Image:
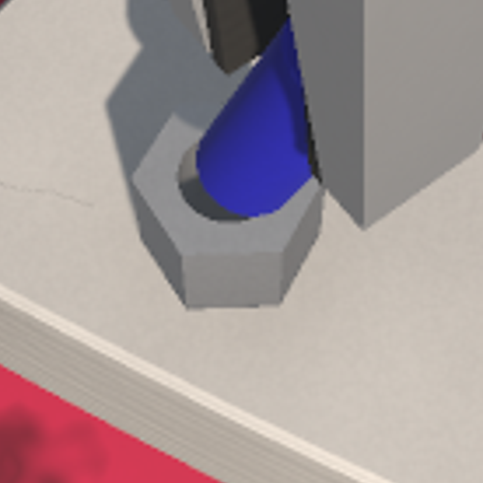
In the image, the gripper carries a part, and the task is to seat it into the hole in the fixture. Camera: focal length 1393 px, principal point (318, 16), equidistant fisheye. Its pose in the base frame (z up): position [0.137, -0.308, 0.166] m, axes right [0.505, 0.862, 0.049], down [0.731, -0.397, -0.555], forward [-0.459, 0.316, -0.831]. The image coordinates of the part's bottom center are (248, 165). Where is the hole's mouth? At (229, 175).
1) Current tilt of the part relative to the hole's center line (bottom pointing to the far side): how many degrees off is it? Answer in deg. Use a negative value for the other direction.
6

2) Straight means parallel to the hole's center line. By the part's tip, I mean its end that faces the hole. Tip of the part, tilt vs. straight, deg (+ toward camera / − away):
-6°

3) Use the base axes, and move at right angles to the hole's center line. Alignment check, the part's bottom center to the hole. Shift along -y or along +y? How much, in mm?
1.2 mm +y

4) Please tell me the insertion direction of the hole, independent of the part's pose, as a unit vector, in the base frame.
[0.00, 0.00, -1.00]

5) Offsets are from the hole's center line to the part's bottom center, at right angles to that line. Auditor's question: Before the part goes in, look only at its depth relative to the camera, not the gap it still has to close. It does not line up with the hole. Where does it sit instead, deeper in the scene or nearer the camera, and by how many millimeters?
Nearer the camera, 5.9 mm

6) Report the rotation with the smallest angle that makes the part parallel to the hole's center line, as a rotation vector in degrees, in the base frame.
[12, -13, 0]

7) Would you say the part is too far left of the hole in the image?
No

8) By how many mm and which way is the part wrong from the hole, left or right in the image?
1.8 mm right

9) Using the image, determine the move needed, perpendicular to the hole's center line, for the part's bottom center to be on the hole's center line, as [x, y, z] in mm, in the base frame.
[-6.0, 1.2, 0.0]

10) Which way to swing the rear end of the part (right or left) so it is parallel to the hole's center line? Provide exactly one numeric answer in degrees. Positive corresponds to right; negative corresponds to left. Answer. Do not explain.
-17

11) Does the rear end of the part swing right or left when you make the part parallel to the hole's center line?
left
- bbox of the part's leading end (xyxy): [196, 115, 298, 216]
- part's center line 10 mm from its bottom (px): (284, 121)
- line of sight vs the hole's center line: 27°
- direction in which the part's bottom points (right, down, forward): [-0.34, 0.45, 0.83]
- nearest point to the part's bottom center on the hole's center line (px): (228, 107)
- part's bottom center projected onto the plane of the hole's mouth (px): (247, 229)
